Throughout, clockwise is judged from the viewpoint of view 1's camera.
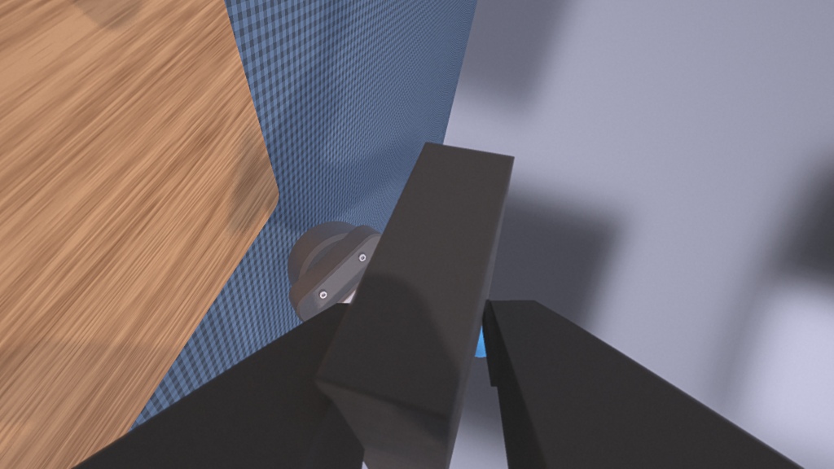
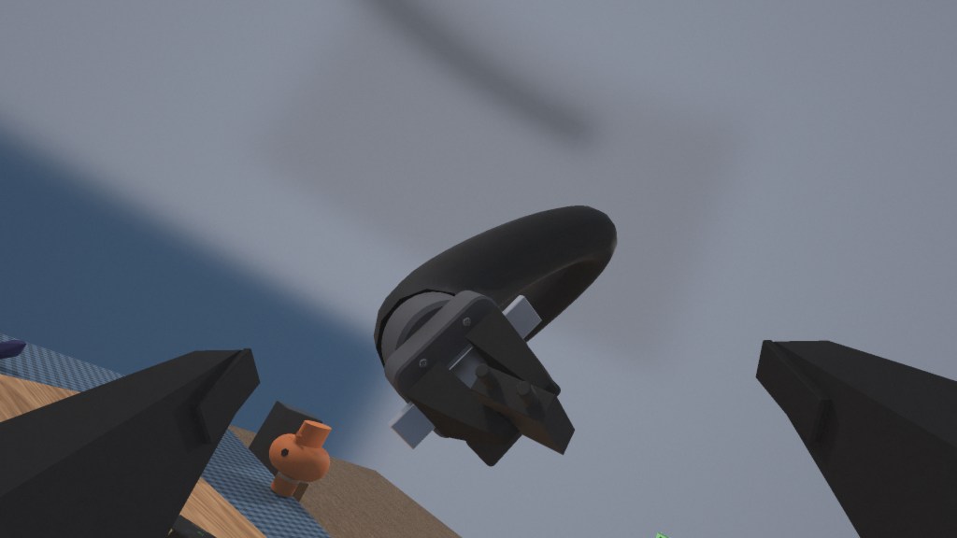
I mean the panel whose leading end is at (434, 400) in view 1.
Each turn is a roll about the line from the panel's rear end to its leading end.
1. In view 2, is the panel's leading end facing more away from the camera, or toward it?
toward
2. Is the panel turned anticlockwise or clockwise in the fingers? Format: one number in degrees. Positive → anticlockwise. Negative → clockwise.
-15.9
